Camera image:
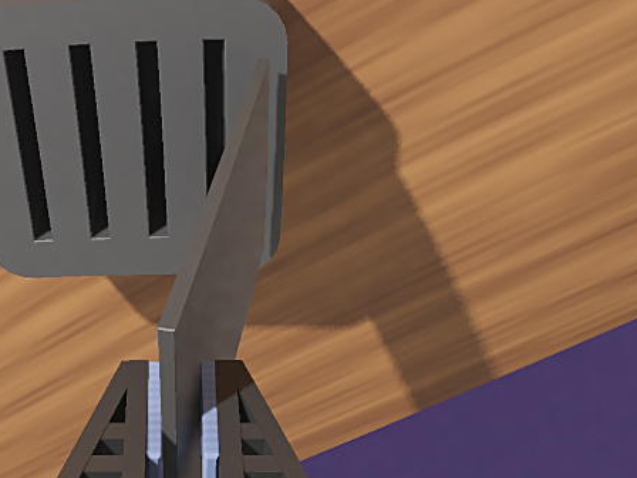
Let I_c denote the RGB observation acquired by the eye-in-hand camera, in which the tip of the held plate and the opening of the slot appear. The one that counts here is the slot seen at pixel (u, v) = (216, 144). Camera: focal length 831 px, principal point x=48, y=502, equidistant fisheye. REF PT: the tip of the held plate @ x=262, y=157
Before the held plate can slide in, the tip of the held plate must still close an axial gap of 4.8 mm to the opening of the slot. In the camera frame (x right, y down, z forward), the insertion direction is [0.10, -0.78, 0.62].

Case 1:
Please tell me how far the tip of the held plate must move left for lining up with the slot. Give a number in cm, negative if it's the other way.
0.96
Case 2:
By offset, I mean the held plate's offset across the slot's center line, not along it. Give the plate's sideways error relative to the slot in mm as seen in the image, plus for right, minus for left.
+9.6 mm
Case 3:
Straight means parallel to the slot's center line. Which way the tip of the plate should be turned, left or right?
It should be turned to the left.
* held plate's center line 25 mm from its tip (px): x=245, y=215
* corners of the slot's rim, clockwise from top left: x=203, y=40, x=224, y=40, x=225, y=236, x=207, y=236
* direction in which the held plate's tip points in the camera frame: [0.33, -0.76, 0.56]
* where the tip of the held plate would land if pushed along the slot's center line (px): x=260, y=147
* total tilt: 13°
